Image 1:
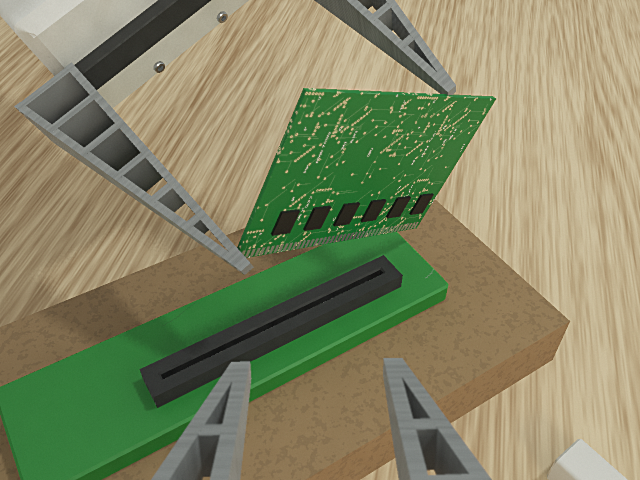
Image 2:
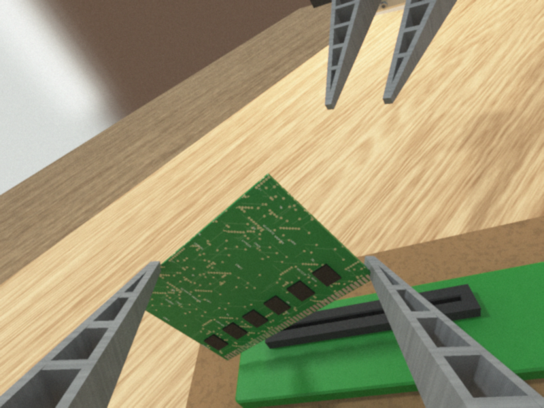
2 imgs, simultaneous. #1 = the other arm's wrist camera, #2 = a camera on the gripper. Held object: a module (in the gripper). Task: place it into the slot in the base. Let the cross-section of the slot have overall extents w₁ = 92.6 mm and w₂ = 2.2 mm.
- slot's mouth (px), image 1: (280, 319)
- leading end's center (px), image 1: (336, 241)
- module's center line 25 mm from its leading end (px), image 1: (363, 189)
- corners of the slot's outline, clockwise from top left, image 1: (165, 371), (376, 270), (380, 273), (167, 375)
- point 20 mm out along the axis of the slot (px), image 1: (277, 283)
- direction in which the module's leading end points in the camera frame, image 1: [-0.39, 0.73, 0.56]
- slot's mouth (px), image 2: (360, 314)
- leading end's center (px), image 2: (292, 323)
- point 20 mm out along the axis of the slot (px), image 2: (351, 292)
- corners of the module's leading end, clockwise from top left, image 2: (231, 356), (370, 277), (371, 280), (230, 359)
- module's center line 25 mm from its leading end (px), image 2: (255, 295)
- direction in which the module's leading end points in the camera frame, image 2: [0.69, 0.63, 0.35]
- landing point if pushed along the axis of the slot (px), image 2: (304, 340)
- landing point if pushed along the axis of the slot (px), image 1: (335, 272)
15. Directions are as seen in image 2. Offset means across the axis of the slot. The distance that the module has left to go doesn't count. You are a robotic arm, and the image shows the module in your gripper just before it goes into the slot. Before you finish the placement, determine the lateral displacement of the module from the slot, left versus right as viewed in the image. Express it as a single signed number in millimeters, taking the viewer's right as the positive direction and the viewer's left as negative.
-31.2 mm
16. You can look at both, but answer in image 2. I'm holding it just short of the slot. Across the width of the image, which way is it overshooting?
To the left.
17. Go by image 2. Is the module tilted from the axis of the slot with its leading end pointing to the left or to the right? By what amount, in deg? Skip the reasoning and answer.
19.3 degrees right
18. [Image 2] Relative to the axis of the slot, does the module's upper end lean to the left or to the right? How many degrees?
19.3 degrees left
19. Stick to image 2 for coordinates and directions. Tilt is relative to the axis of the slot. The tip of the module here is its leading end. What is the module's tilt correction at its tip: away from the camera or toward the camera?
The tip needs 13.0° away from the camera.
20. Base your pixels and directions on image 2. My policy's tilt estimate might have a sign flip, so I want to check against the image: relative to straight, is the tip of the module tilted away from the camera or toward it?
The tip is tilted toward the camera.
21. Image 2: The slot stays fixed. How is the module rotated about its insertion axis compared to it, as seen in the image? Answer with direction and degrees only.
counterclockwise 3.4 degrees
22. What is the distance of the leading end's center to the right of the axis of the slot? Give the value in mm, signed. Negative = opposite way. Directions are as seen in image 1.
21.4
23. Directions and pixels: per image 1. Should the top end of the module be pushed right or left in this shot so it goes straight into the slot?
Left.
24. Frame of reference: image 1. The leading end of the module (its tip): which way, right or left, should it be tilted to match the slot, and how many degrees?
Right, 22.1°
